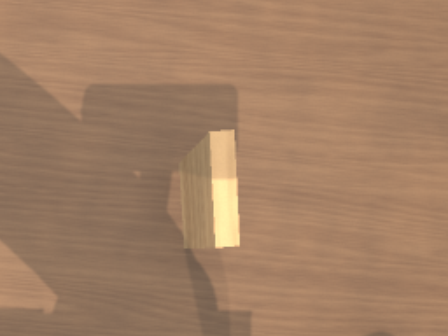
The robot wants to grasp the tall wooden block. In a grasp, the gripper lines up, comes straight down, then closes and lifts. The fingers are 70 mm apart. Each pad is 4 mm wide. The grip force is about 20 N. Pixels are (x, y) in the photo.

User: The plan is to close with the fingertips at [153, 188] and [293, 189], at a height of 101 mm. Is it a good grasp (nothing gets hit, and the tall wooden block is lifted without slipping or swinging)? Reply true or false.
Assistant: false
